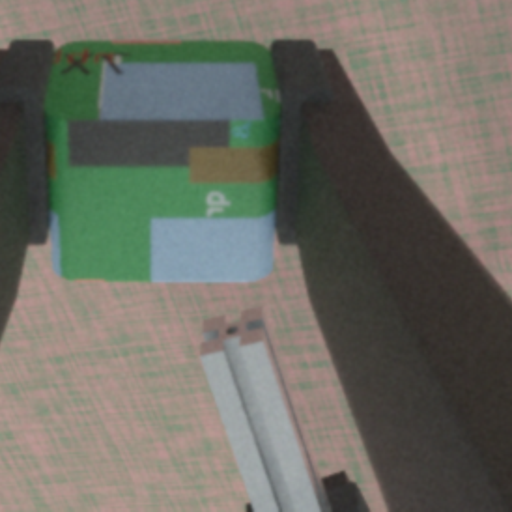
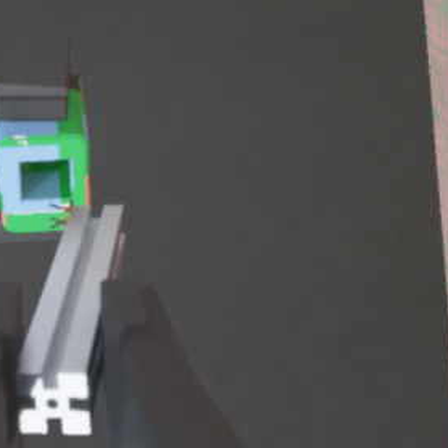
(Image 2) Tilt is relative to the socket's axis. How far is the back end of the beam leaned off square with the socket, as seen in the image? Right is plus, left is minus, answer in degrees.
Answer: -10.0°

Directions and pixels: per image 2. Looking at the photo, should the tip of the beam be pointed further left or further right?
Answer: It should be pointed further left.

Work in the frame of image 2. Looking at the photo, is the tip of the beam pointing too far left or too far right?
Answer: It's pointing too far right.

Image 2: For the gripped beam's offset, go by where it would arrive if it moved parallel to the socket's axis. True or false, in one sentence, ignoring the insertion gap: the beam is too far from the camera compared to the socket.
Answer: False, it is not too far from the camera.

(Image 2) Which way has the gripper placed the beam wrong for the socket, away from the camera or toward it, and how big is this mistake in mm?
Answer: Toward the camera, 9 mm.

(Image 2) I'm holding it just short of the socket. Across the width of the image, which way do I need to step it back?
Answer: To the left.

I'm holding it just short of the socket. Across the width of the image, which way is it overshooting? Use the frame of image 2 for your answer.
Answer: To the right.

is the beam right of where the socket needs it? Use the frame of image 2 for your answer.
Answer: yes

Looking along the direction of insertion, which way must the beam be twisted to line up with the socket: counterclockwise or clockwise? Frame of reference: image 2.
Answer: clockwise

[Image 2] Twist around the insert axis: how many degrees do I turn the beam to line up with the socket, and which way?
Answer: 3.7°, clockwise

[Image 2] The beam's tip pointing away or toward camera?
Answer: away

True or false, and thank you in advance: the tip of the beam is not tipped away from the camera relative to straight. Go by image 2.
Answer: False

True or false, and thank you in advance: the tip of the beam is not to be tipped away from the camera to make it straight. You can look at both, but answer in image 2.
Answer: True
